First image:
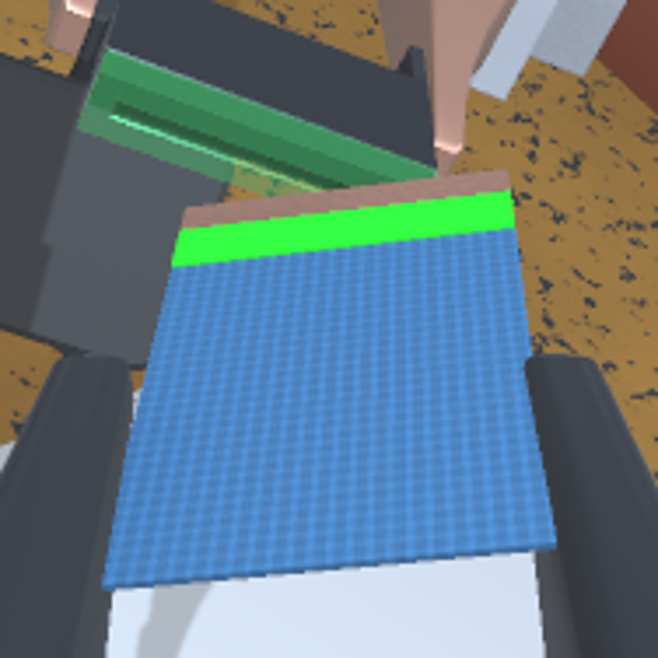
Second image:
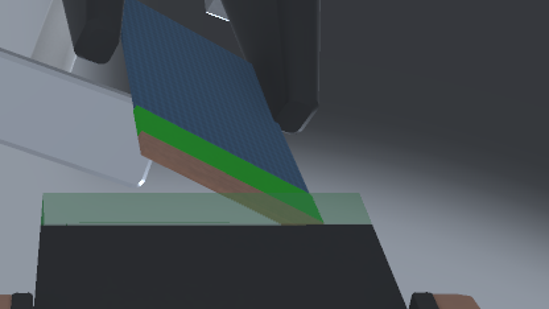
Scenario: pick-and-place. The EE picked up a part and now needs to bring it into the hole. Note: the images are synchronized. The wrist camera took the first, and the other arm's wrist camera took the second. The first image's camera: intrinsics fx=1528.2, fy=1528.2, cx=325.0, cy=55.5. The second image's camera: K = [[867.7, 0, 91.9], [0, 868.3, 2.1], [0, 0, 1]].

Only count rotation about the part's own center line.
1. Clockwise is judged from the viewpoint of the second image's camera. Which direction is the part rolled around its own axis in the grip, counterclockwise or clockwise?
Clockwise

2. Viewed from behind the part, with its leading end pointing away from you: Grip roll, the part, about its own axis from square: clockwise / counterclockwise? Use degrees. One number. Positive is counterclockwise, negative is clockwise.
9

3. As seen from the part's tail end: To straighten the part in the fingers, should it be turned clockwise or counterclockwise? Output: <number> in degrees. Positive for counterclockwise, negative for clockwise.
-9

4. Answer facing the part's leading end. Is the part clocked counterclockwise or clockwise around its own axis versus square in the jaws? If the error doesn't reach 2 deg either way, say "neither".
Clockwise
